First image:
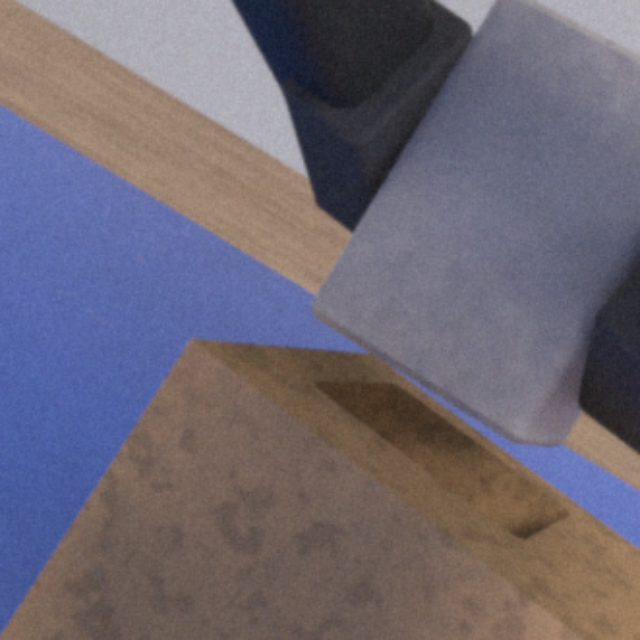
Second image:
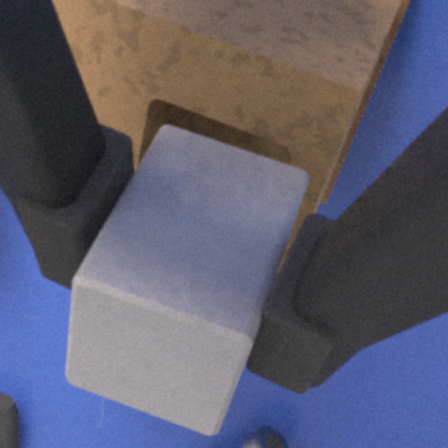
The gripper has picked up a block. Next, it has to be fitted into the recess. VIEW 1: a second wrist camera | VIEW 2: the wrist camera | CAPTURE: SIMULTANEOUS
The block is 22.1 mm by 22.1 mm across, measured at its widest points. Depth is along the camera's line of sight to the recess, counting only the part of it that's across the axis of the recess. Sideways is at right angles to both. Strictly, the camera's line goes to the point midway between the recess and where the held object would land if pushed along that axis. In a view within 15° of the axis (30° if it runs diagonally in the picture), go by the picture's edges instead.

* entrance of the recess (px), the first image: x=450, y=452
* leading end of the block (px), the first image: x=440, y=385
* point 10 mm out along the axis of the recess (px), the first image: x=510, y=363
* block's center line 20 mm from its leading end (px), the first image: x=553, y=199
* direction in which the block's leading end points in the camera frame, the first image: [-0.52, 0.86, 0.01]
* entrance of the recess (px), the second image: x=205, y=184
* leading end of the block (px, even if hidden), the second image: x=221, y=202
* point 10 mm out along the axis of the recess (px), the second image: x=182, y=219
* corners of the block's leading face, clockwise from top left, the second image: x=166, y=124, x=306, y=171, x=269, y=271, x=147, y=228
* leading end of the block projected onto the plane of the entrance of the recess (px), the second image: x=230, y=186
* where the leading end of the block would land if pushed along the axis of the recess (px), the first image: x=411, y=427
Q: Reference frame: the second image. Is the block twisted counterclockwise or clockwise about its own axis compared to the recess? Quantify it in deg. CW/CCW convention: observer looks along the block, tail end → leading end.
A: 0.0°
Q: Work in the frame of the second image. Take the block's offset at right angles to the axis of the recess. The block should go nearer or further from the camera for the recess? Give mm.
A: Further, 2.4 mm.
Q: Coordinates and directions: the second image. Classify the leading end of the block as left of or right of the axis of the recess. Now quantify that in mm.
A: 3.5 mm right
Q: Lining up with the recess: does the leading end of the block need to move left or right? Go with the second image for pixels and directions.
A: left
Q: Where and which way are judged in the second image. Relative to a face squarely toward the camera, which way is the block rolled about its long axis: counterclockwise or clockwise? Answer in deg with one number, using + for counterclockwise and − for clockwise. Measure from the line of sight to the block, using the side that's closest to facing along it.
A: 6.6
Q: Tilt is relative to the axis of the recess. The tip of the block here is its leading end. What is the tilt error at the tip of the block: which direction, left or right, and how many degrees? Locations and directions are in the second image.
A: Left, 4.7°
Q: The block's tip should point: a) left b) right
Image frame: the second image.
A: b
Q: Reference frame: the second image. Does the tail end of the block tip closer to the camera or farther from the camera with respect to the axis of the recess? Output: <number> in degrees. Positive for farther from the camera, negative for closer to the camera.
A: 3.5
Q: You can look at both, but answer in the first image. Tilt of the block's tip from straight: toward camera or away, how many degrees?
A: Toward, 5.2°
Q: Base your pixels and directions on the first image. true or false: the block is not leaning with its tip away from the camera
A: true
